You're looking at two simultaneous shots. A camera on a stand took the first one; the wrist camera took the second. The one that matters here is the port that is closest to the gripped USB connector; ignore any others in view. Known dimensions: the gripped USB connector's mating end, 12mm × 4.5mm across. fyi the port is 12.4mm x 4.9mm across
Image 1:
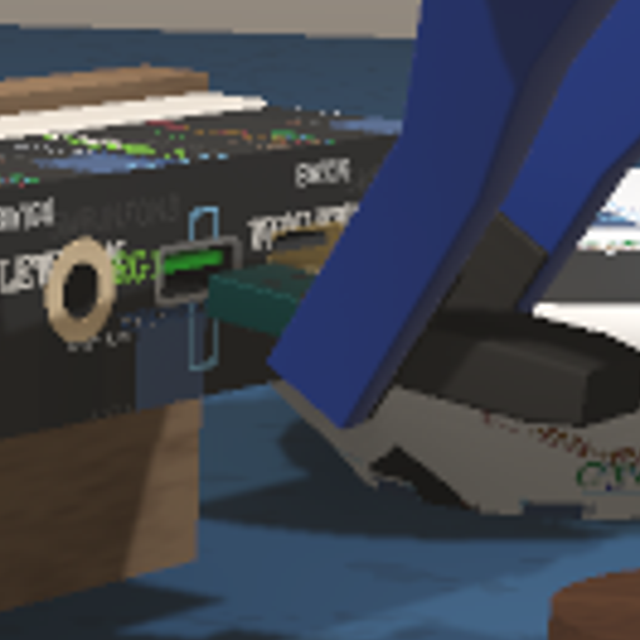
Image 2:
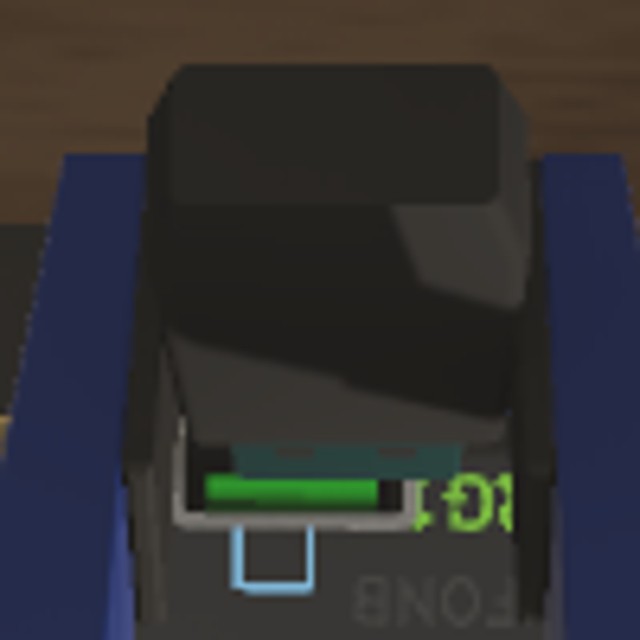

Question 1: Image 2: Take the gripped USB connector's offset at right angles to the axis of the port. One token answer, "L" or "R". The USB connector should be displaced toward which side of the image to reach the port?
L
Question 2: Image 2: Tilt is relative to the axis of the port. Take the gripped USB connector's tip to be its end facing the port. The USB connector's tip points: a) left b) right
b
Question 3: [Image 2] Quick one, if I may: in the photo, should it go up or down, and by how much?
Down, 1 mm
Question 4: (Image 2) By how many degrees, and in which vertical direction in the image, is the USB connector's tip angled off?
7° down
